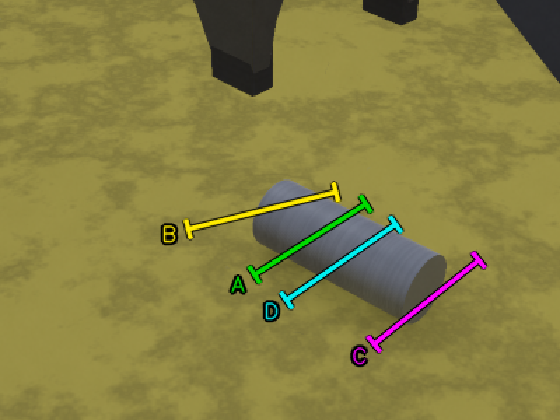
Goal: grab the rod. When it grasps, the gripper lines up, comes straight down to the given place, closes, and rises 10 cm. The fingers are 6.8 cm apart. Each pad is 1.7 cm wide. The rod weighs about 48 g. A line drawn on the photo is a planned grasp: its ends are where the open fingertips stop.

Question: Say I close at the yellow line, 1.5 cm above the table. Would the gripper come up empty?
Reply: Yes
